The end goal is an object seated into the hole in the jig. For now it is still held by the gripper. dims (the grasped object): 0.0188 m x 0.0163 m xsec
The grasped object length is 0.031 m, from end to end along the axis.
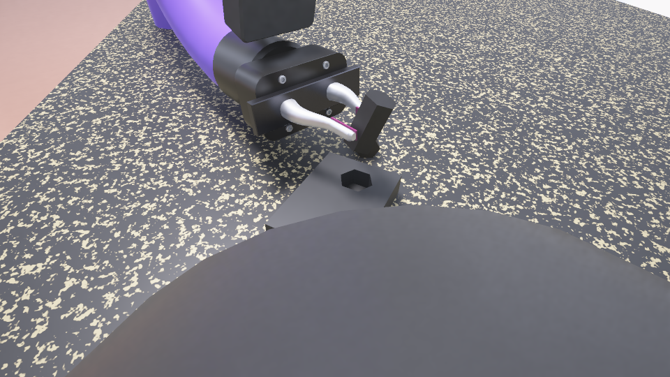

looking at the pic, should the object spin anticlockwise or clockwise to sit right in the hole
anticlockwise

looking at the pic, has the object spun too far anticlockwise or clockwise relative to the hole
clockwise

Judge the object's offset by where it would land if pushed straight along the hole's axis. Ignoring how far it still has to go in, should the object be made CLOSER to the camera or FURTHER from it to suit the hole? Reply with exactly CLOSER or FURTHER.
CLOSER

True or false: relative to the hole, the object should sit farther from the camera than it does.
False

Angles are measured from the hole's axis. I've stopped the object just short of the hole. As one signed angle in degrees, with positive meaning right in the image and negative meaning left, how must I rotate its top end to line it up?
-19°

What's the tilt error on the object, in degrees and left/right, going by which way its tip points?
19° left
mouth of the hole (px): (356, 179)
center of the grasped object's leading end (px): (357, 144)
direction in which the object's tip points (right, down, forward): [-0.35, 0.69, 0.64]
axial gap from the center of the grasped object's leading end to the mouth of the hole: 25.6 mm
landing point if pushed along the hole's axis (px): (354, 177)
